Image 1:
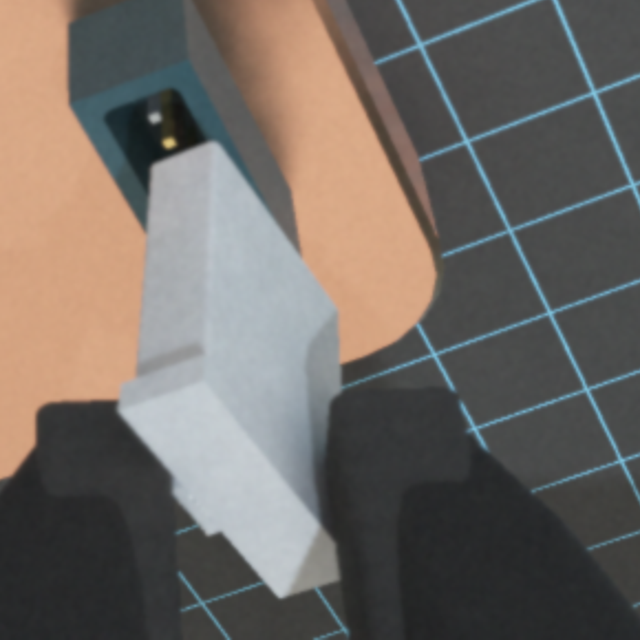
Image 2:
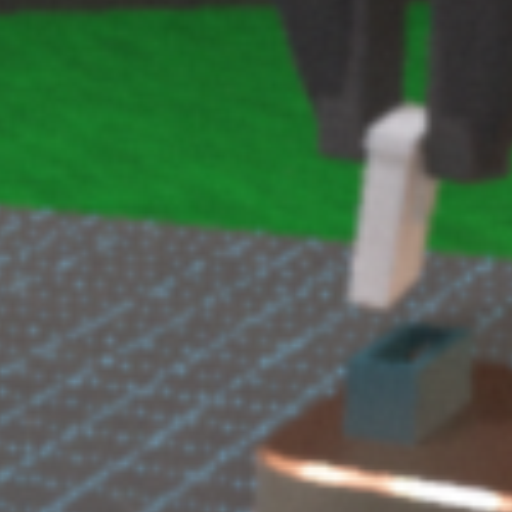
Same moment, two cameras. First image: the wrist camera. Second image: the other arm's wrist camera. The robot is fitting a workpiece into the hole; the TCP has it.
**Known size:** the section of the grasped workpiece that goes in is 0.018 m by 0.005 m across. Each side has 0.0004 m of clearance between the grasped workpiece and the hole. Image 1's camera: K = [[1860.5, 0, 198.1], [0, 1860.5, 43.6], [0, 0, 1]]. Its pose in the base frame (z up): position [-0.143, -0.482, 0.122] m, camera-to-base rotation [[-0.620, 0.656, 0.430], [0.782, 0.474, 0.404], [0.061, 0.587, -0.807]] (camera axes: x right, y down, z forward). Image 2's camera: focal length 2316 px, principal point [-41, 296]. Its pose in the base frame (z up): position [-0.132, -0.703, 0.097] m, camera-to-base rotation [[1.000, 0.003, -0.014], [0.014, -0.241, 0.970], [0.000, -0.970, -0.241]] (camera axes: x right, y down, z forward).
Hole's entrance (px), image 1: [191, 193]
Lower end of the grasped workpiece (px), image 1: [247, 238]
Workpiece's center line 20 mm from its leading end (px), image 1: [243, 475]
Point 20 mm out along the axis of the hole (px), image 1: [210, 403]
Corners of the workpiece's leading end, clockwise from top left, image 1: [149, 163], [216, 136], [340, 309], [277, 332]
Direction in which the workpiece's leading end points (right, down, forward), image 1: [0.03, -0.62, 0.79]
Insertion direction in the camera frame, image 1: [-0.06, -0.59, 0.81]
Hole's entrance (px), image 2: [411, 344]
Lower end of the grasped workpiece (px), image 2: [384, 288]
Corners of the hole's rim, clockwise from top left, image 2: [364, 359], [414, 325], [457, 330], [409, 365]
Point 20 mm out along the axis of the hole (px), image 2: [419, 187]
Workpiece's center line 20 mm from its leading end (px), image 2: [407, 132]
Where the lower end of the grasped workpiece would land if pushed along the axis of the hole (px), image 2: [382, 340]
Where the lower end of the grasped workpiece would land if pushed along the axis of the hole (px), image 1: [240, 174]
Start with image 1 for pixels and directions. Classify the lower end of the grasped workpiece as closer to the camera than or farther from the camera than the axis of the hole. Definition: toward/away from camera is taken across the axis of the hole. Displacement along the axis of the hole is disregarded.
Closer
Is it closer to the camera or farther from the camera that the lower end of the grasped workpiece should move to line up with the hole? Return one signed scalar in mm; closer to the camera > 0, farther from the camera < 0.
-1.3
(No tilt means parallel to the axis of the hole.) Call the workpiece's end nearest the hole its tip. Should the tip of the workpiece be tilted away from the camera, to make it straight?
Yes
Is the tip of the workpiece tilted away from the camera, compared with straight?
No
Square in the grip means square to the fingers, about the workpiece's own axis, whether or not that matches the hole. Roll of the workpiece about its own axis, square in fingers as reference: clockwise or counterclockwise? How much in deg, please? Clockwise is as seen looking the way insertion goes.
Counterclockwise, 30 degrees
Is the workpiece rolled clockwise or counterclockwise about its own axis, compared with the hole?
Counterclockwise
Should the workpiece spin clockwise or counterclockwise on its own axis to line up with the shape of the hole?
Clockwise
